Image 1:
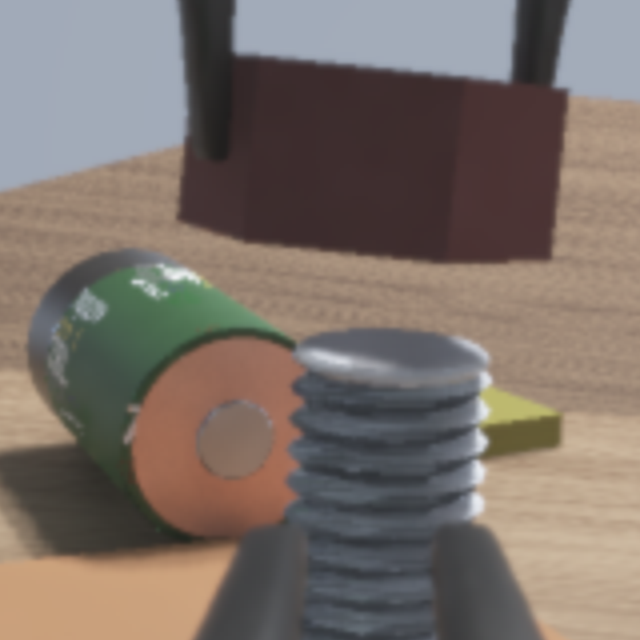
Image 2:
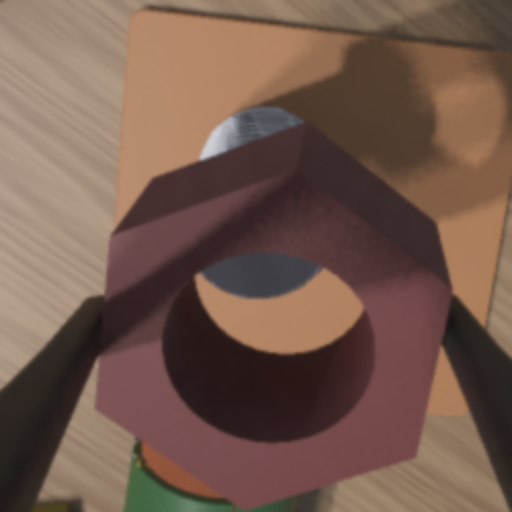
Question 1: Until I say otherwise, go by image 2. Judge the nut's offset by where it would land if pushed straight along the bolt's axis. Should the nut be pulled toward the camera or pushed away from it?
pulled
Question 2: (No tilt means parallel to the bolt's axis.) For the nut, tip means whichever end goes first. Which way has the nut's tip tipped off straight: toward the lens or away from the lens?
Toward the lens, by 3°.
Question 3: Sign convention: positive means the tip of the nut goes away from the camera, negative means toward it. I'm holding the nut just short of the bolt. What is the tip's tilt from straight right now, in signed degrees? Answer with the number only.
-3
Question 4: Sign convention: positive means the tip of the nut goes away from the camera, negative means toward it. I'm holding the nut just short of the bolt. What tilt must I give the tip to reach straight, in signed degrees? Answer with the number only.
3
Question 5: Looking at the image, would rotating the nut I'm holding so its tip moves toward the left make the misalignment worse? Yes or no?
No
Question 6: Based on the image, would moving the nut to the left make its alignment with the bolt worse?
No
